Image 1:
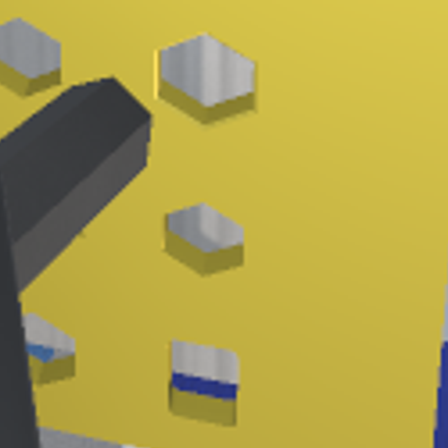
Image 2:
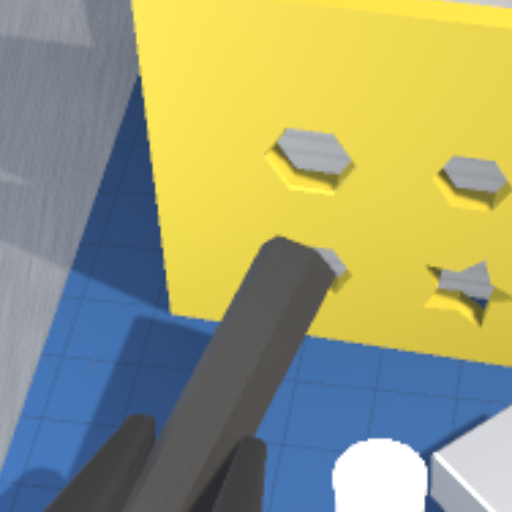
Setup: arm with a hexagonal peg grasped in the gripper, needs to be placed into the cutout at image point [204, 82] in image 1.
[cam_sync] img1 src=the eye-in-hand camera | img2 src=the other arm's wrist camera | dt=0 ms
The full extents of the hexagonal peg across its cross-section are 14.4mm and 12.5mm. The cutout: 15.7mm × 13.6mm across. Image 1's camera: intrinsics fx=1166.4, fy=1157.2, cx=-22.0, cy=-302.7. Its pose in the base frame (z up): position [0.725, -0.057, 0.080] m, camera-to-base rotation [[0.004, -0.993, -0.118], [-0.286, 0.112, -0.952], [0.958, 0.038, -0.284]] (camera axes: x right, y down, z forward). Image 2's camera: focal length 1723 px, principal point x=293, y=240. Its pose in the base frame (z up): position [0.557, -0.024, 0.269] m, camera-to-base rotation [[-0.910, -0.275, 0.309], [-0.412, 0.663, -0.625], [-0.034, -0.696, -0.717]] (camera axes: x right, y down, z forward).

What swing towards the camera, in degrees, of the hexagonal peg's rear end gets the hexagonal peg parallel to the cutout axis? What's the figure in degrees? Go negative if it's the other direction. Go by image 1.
-10

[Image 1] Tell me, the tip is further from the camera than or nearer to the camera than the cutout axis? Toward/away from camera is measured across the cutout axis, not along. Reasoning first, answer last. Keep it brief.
Image 1: tip at x=107, y=125, cutout at x=204, y=82
Image 2: tip at x=299, y=259, cutout at x=310, y=162
Let g be the gap along the axis, d the offset away from image 1's camera, and s the offset to the right in image 1
s ≈ -11.6 mm
In image 1 it looks 8.7 mm out along the axis: 0.59 g + 0.81 d + 0.04 s = 8.7
In image 2 it looks 16.6 mm out along the axis: 0.71 g - 0.05 d - 0.7 s = 16.6
Solving: g = 12.1 mm, d = 2.5 mm
So: further

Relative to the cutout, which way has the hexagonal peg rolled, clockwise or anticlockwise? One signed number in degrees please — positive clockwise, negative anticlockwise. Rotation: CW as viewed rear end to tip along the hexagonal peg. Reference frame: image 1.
4

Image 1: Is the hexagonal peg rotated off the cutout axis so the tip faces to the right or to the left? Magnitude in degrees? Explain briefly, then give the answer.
Tip at x=107, y=125
20 mm back along its center line: x=38, y=185
If it were straight, that would be at x=78, y=229
The difference has a component of 48.3 px to the left
At about 8.3 px/mm, that's 48.3 / 8.3 = 5.8 mm
Its rear end leans asin(5.8 / 20) = 17° that way, so its tip points to the right
So: 17 degrees right
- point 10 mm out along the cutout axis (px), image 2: x=297, y=201
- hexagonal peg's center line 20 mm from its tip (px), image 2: x=248, y=355
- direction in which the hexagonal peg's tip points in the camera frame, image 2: [0.43, -0.81, 0.41]
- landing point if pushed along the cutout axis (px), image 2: x=314, y=211
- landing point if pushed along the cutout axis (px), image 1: x=122, y=73
